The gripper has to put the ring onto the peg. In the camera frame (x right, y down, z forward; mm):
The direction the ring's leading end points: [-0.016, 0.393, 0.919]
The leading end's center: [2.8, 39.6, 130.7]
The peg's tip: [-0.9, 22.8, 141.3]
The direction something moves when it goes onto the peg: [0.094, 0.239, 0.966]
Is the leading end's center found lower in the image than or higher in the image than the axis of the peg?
Lower
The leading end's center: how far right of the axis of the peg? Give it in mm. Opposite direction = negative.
4.3
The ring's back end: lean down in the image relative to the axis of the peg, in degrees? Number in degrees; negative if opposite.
-9
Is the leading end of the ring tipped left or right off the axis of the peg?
Left
